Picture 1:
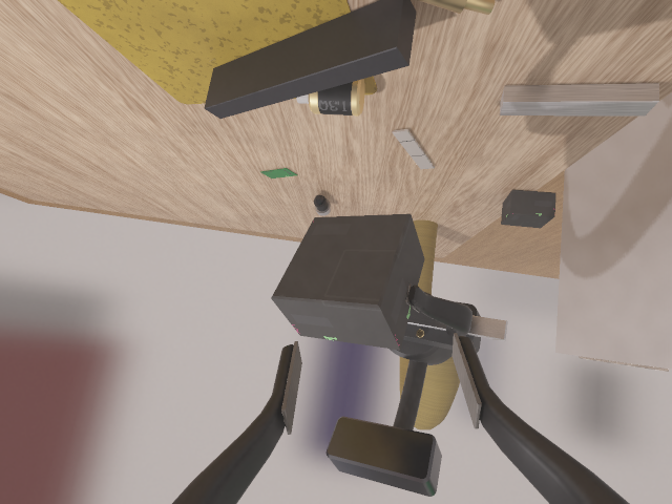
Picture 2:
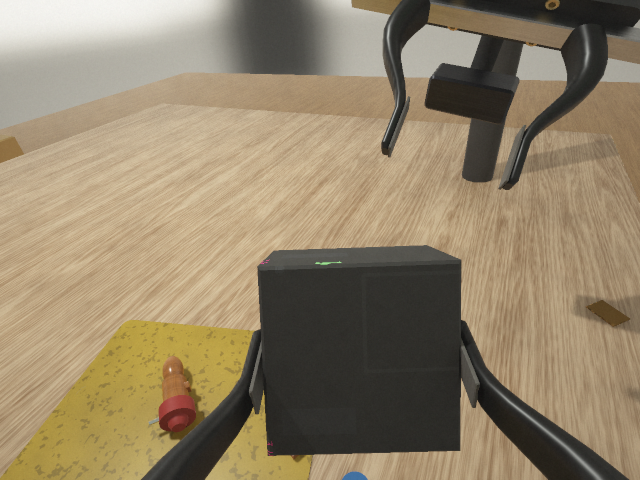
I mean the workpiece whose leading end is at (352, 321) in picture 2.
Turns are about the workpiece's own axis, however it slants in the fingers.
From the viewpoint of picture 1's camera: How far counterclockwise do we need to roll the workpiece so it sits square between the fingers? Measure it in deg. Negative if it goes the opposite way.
-2
